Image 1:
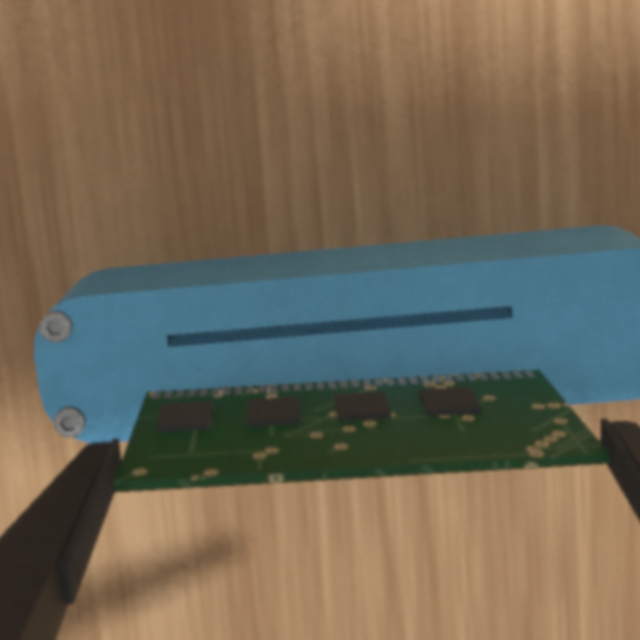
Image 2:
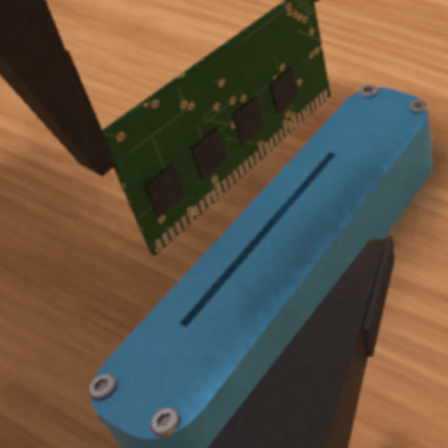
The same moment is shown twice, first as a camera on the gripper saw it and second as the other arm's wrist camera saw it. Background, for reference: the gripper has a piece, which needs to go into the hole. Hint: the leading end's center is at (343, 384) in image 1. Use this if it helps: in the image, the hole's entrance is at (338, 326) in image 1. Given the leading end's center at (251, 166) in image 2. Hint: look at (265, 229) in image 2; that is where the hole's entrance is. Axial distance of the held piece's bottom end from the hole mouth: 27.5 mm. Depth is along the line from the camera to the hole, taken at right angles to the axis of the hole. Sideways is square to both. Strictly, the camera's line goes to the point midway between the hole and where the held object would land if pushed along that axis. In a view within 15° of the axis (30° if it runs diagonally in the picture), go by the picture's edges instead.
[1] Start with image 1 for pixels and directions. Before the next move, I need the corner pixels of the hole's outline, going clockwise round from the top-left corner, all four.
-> (168, 334), (509, 305), (510, 318), (169, 347)
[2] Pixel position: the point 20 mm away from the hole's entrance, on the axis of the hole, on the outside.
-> (341, 357)
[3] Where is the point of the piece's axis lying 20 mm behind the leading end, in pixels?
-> (352, 426)
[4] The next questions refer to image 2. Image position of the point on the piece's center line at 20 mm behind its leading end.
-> (235, 107)
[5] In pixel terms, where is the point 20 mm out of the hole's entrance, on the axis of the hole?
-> (250, 182)
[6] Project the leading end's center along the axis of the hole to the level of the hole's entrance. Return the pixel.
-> (272, 232)
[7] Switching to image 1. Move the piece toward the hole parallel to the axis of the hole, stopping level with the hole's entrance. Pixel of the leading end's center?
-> (339, 338)
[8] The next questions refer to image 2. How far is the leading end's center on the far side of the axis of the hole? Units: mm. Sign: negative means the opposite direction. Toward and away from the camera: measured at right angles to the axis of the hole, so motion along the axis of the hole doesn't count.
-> -1.9
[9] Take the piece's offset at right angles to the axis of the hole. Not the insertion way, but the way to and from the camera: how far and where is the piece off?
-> 1.9 mm too close to the camera
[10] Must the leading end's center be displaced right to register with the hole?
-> no
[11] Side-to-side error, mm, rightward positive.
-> 1.5 mm
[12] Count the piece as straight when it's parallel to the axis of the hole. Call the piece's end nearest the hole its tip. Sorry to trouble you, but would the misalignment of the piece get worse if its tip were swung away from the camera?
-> No
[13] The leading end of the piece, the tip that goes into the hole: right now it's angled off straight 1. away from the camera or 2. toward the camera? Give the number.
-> 2
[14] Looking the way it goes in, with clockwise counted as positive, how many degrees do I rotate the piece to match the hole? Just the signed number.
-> -2
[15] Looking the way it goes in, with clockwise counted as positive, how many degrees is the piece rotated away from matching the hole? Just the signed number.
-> +2
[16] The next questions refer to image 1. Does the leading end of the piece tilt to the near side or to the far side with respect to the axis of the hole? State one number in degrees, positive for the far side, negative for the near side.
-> 1
